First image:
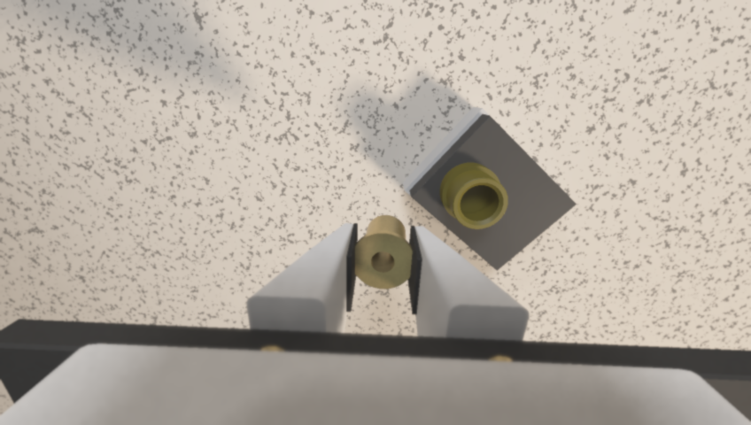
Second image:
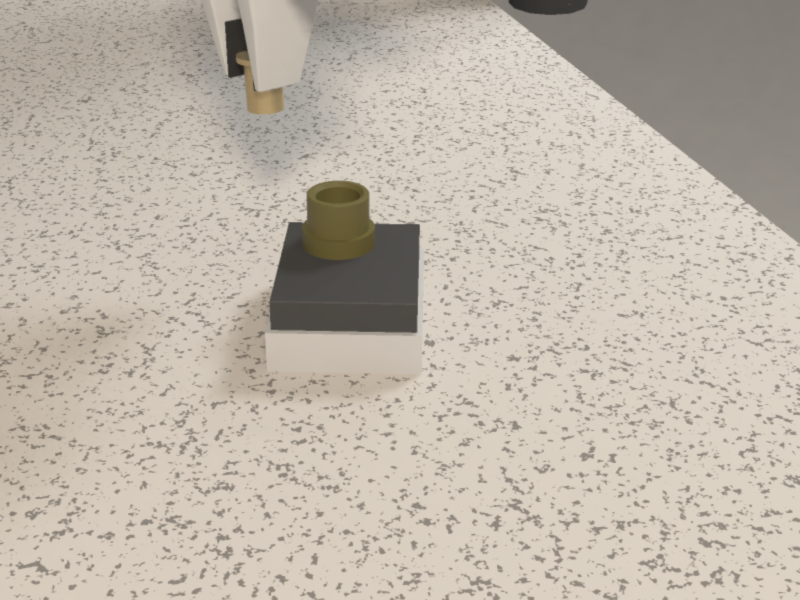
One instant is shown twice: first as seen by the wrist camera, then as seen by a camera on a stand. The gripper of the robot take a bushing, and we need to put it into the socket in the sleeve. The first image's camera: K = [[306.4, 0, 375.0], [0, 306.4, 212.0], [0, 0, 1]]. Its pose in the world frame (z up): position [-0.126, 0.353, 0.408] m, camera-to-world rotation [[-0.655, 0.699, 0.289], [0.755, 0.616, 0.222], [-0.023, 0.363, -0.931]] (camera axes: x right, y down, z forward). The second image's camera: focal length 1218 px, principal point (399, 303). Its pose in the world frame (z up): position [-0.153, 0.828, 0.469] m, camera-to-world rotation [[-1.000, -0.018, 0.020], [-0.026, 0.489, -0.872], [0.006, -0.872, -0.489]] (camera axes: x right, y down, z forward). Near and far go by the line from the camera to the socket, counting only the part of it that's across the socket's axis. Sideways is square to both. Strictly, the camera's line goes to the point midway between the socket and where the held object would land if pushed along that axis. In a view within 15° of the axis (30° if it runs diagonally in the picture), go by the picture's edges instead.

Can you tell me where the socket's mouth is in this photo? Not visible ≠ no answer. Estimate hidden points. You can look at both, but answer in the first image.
(480, 204)
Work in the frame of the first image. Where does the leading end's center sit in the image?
(386, 233)
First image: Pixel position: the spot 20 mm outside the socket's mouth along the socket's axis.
(496, 223)
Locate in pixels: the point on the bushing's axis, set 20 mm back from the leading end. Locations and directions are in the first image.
(383, 260)
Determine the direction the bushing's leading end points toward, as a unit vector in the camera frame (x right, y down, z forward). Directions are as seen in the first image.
[0.08, -0.36, 0.93]
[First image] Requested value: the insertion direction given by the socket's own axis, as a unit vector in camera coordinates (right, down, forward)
[0.02, -0.36, 0.93]
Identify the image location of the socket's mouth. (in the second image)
(337, 192)
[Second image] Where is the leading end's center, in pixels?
(265, 108)
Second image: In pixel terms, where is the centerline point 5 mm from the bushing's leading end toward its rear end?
(264, 96)
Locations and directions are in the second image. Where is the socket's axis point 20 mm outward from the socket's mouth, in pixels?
(336, 142)
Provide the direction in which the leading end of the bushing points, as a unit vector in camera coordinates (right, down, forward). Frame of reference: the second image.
[0.02, 0.90, 0.45]
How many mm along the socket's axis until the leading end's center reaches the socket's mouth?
22 mm
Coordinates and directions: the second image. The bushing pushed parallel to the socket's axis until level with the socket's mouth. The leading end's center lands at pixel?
(268, 161)
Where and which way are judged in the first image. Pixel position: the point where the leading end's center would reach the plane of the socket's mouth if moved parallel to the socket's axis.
(385, 211)
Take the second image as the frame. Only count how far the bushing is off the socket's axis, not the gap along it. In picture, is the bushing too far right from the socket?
No
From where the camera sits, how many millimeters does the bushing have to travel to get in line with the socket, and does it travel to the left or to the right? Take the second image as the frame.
26 mm, to the right
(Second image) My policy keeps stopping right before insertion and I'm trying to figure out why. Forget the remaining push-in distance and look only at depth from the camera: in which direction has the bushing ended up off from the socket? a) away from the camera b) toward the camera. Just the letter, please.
a
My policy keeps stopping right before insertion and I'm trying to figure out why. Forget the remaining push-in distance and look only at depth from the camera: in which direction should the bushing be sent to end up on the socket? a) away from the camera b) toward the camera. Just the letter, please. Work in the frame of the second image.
b
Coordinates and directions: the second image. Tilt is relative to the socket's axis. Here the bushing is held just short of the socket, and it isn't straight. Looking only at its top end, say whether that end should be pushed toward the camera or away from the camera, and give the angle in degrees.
Toward the camera, 3°
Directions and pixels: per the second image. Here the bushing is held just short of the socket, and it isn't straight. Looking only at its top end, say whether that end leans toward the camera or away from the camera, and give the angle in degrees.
Away from the camera, 3°
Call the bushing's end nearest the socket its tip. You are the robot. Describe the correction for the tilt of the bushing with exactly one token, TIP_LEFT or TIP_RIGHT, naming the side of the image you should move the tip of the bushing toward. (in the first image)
TIP_LEFT
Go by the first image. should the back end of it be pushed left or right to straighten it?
right
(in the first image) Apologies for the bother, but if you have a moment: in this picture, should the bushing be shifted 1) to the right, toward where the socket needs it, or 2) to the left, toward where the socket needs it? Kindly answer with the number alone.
1
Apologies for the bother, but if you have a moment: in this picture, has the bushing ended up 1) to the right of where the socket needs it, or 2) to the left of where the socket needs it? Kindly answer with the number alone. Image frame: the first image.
2
